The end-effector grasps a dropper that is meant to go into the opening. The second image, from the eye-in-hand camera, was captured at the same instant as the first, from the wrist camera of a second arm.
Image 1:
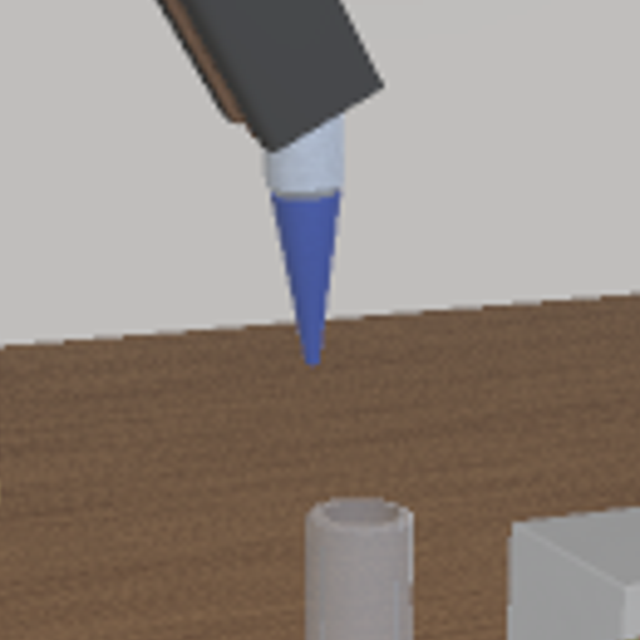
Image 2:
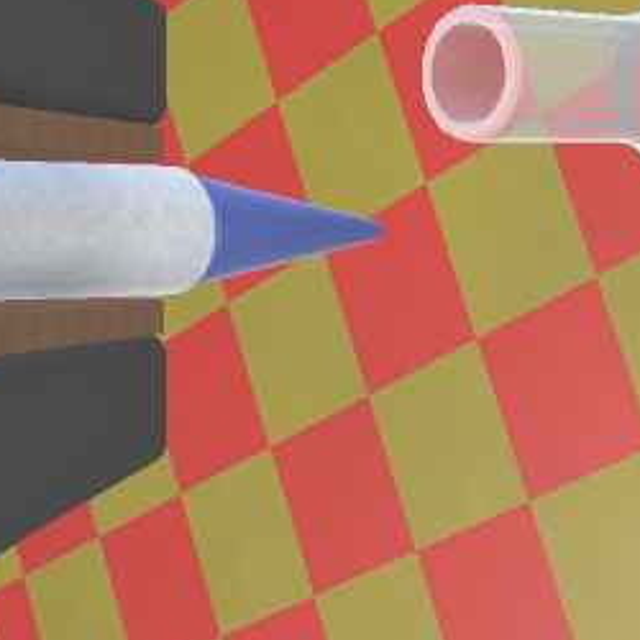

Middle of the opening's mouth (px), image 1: [360, 513]
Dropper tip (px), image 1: [312, 363]
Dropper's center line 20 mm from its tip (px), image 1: [305, 177]
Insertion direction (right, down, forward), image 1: [0.00, 0.97, 0.25]
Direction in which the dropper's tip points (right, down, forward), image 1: [0.05, 0.95, 0.29]
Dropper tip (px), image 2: [373, 230]
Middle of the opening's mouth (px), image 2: [467, 73]
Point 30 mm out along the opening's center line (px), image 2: [160, 61]
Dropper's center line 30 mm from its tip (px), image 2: [35, 230]
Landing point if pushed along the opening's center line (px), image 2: [494, 224]
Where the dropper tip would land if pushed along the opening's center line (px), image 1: [311, 481]
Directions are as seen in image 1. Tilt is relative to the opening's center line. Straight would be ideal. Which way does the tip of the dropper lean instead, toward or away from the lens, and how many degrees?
Away from the lens, 3°
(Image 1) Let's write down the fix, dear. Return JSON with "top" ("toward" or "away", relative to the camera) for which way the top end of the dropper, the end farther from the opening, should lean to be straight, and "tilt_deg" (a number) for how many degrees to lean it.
{"top": "away", "tilt_deg": 3}
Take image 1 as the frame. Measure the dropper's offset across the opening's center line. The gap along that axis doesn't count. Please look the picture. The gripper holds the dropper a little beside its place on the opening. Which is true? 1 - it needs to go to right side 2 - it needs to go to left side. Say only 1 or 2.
1
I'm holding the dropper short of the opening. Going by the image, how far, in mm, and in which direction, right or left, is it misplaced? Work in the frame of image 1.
5 mm, left
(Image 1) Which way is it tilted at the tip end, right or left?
right
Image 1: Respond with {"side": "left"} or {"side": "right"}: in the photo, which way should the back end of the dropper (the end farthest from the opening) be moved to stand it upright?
{"side": "right"}
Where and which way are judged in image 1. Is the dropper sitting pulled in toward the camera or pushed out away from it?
Pushed out away from the camera, 11 mm.
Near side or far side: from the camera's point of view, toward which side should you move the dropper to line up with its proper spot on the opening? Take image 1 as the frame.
Near side
